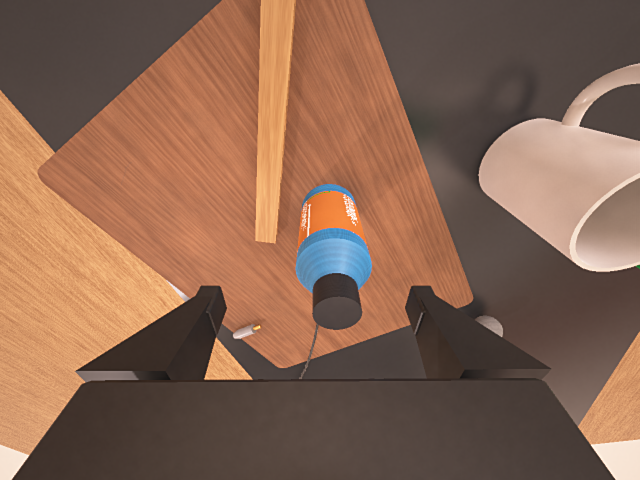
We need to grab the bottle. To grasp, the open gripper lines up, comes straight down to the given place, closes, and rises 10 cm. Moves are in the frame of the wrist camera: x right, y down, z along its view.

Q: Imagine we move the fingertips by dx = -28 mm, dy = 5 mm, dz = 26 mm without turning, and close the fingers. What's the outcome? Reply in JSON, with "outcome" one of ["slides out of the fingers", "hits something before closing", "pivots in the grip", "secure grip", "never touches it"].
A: {"outcome": "hits something before closing"}

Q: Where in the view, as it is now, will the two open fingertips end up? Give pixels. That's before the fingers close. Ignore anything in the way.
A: [194, 295] and [348, 295]

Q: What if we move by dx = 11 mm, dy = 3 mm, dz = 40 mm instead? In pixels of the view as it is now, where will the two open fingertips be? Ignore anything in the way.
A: [262, 288] and [403, 288]

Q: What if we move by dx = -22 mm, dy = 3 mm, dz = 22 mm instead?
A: [200, 294] and [358, 294]

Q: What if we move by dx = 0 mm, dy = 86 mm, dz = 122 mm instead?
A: [270, 356] and [365, 356]

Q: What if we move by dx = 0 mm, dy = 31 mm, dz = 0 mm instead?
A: [224, 357] and [407, 356]
